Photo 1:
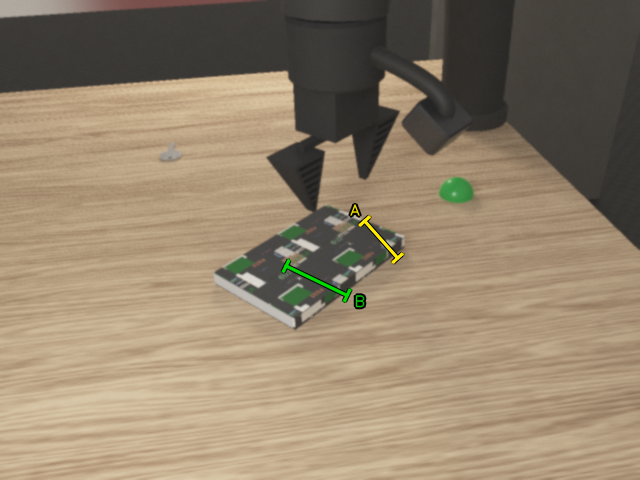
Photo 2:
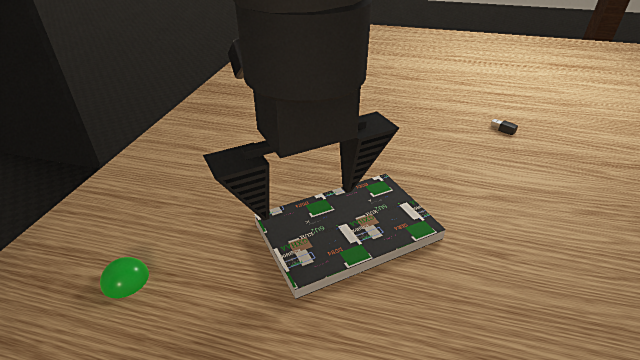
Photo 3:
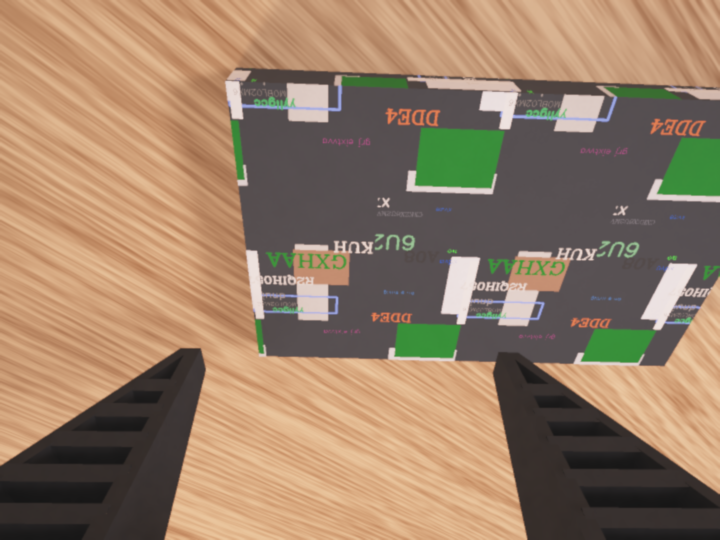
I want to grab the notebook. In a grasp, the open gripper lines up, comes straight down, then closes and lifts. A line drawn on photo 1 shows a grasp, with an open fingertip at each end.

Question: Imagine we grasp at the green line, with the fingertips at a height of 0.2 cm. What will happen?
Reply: A finger hits the notebook on the way in.
